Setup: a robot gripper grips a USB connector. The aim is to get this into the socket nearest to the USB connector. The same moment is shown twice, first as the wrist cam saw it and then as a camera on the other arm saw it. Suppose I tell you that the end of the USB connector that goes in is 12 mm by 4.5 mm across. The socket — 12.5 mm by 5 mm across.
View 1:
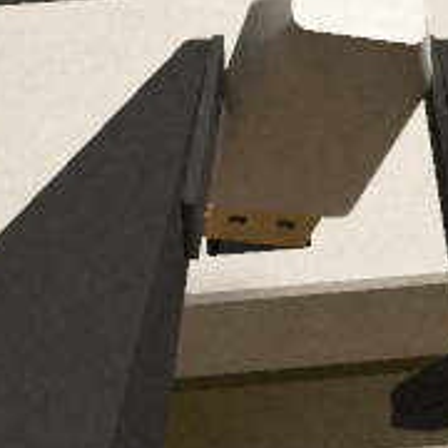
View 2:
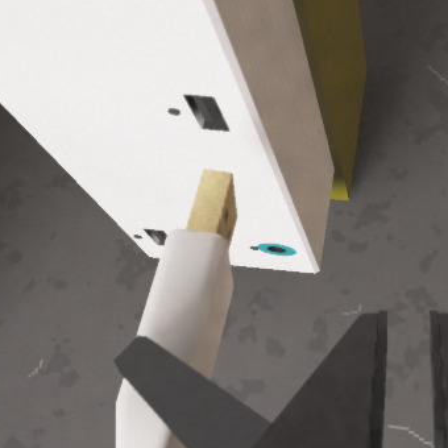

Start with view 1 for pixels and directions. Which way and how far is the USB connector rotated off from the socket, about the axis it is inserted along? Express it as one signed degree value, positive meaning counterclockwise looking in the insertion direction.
-5°
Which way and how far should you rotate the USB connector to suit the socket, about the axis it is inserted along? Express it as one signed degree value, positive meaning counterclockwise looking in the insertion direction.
+5°
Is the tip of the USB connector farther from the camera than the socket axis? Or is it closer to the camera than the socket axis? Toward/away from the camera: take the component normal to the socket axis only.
closer
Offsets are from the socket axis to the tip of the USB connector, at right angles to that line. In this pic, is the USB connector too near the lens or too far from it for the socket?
Too near
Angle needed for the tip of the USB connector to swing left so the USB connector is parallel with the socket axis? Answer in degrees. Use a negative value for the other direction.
-14
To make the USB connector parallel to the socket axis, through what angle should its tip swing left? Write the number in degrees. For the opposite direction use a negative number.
-14
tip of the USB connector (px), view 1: (251, 224)
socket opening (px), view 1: (258, 232)
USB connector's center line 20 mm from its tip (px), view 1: (293, 140)
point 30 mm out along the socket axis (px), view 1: (246, 116)
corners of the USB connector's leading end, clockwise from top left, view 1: (198, 199), (304, 210), (304, 248), (196, 237)
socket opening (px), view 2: (207, 113)
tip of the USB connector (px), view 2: (221, 192)
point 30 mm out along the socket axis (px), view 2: (172, 296)
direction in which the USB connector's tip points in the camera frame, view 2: [0.11, -0.84, 0.53]
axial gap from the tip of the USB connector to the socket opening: 12.8 mm
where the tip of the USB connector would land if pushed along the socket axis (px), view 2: (235, 117)
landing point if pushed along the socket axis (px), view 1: (256, 267)
